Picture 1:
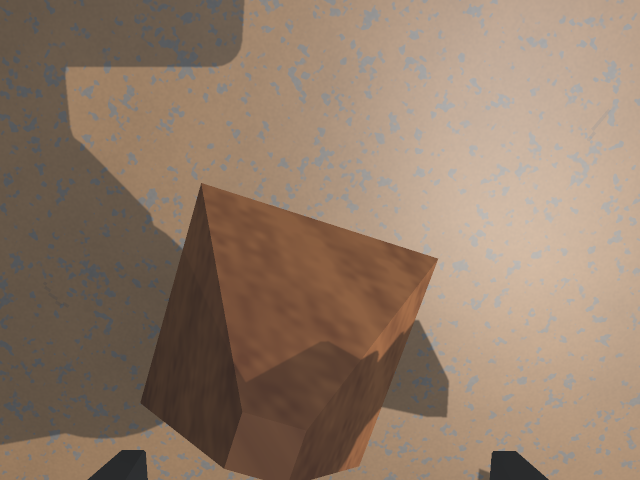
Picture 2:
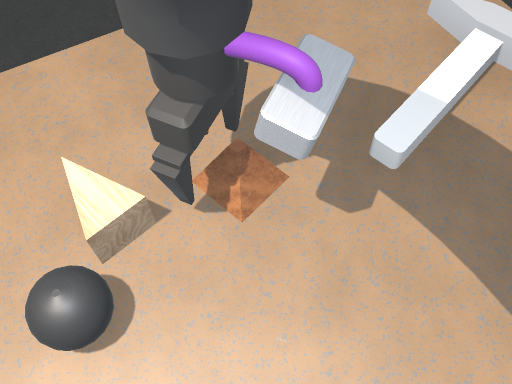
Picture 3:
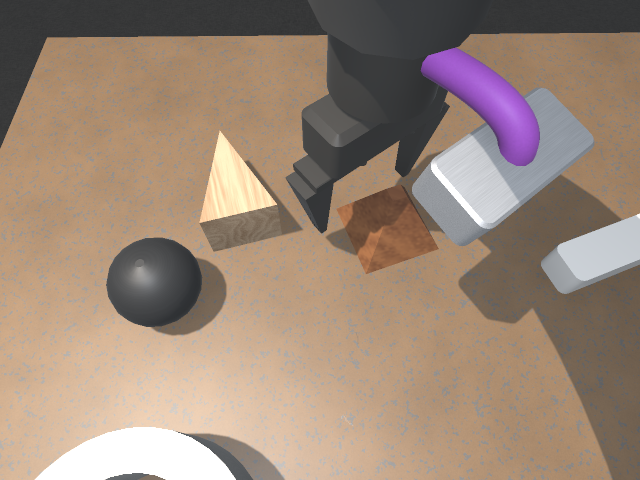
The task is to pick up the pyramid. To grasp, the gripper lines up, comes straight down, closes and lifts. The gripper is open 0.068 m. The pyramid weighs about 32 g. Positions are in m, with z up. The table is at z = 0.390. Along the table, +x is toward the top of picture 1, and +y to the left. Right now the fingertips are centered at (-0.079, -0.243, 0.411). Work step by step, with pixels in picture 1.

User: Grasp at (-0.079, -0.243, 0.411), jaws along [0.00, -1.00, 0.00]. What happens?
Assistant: Open fingertips: (147, 468) and (490, 468)
Their height above the table: 0.021 m
Way in: clear.
The fingers overlap it by 0.008 m from their tips.
They meet a corner or a slope.
That's too steep for friction to hold.
Answer: It slips out as the fingers close.
